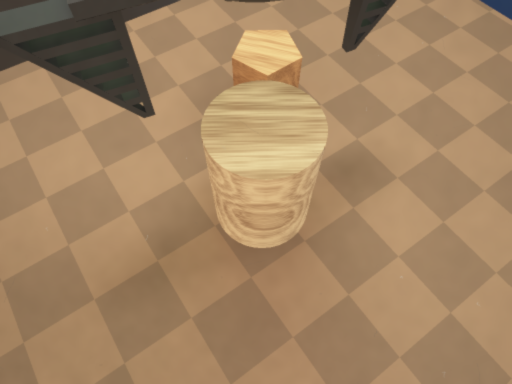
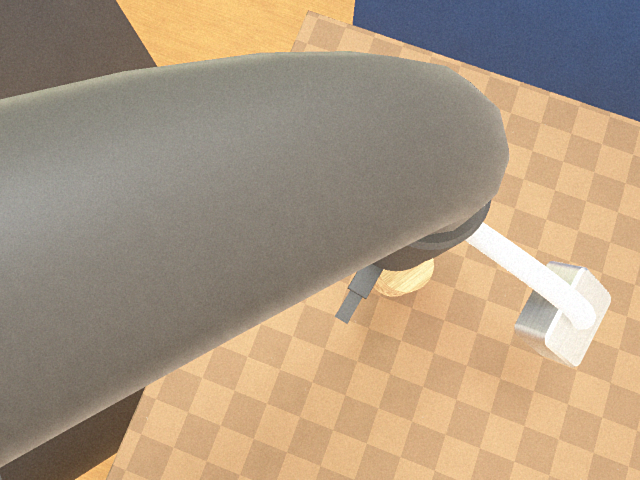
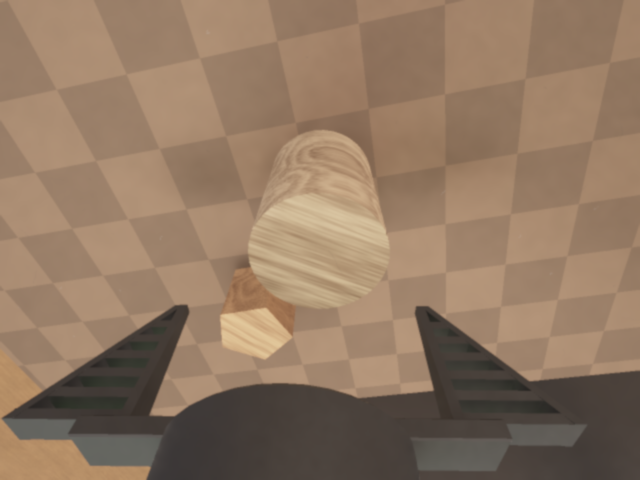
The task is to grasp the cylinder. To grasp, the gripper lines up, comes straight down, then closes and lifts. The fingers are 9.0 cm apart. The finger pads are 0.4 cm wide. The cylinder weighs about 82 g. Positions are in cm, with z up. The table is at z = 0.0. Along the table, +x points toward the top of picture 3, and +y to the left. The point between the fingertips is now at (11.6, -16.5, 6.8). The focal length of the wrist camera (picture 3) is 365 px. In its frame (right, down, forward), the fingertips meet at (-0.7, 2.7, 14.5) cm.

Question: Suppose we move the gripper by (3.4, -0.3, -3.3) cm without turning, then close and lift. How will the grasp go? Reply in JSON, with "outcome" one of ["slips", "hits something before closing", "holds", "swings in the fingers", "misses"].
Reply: {"outcome": "holds"}

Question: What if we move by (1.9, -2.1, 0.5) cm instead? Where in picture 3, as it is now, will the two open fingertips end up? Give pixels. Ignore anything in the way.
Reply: (232, 280) and (486, 281)

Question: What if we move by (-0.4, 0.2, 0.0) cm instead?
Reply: (185, 315) and (409, 316)
